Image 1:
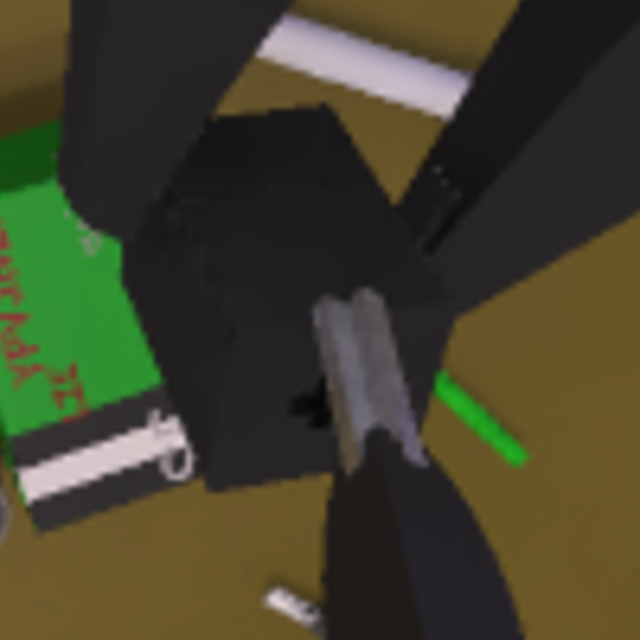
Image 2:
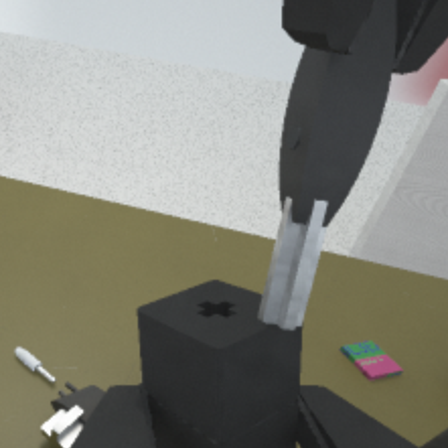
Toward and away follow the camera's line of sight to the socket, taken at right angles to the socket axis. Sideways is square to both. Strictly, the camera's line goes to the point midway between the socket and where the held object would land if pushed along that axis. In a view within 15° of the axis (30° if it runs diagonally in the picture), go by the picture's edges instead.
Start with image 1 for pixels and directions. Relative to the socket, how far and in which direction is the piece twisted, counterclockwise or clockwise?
It's twisted 28° clockwise.

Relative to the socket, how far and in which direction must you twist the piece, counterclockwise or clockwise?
Twist it 28° counterclockwise.

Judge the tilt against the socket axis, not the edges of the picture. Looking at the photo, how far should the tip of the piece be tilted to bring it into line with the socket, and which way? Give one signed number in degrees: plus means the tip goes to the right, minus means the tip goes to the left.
-11°

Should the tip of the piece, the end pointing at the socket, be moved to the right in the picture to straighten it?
No

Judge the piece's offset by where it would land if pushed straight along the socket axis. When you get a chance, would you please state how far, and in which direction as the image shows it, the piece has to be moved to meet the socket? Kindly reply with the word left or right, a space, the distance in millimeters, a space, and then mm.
left 4 mm

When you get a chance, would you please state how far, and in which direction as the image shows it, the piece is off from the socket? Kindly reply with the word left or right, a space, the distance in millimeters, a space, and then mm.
right 4 mm

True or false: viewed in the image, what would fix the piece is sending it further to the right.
False

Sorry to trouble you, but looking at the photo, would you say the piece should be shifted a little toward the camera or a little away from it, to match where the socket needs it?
away

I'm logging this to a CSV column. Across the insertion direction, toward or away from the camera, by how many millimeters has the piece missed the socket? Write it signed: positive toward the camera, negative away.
9

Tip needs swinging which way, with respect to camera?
Toward the camera.

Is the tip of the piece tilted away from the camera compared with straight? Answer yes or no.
yes
